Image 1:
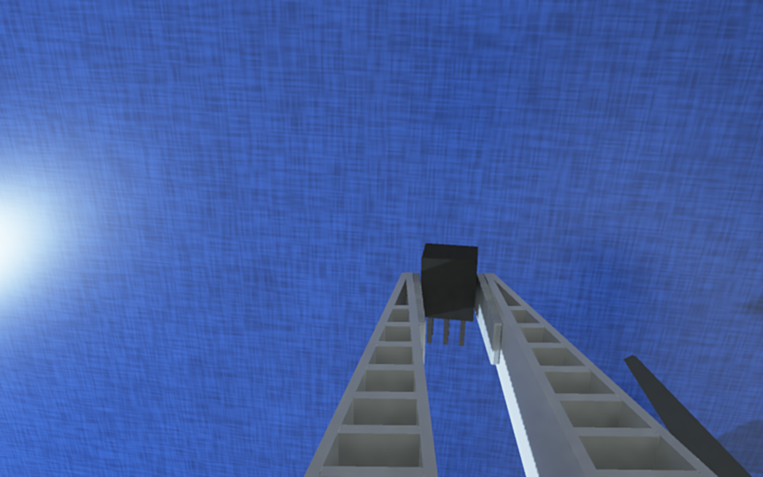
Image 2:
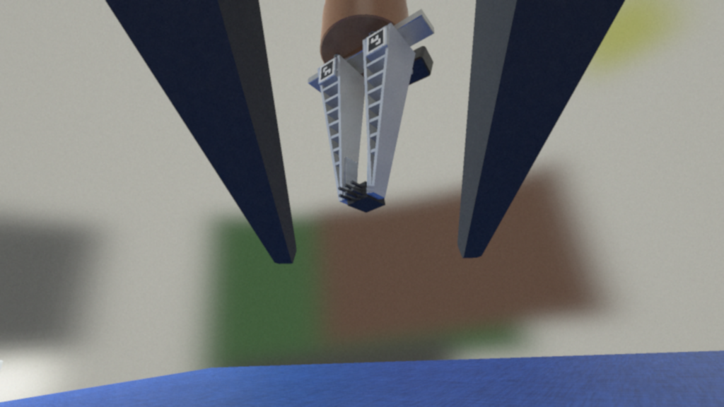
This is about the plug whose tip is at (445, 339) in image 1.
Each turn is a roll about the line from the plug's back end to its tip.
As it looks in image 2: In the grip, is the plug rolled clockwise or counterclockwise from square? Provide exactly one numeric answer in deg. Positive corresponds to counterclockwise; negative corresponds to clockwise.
9
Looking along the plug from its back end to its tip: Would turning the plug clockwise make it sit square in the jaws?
no
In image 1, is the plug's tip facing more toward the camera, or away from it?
away
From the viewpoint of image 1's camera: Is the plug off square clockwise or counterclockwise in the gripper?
clockwise
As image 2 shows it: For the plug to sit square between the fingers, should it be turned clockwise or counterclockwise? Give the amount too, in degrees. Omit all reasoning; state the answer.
9 degrees clockwise
